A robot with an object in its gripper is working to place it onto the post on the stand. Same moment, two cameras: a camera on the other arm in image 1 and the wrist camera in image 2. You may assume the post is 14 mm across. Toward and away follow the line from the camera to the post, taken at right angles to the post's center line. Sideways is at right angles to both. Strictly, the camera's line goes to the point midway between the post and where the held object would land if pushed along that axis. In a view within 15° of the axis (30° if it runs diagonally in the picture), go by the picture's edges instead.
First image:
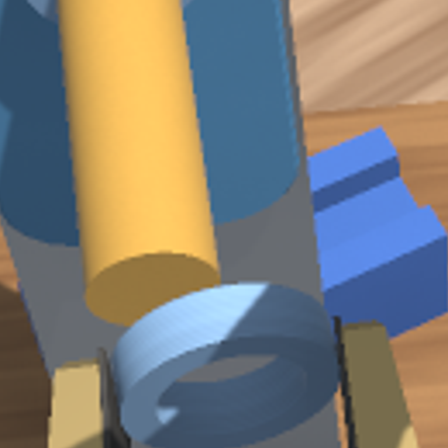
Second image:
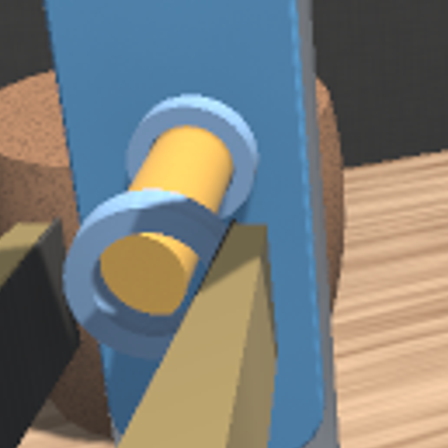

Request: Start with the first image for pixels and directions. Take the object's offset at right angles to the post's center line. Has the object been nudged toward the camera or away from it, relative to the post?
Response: Toward it

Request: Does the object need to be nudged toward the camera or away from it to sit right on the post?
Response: Away from it

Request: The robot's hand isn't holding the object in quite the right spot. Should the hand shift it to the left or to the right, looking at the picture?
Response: It should shift it to the left.

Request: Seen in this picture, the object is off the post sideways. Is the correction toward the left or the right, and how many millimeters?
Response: Toward the left, 6 mm

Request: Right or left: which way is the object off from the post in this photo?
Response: It's off to the right.

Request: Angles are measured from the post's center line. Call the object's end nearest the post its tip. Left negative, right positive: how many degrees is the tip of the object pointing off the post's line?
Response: -3°

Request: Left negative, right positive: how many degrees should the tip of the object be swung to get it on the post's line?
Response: 3°

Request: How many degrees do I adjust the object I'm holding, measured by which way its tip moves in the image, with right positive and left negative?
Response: 3°
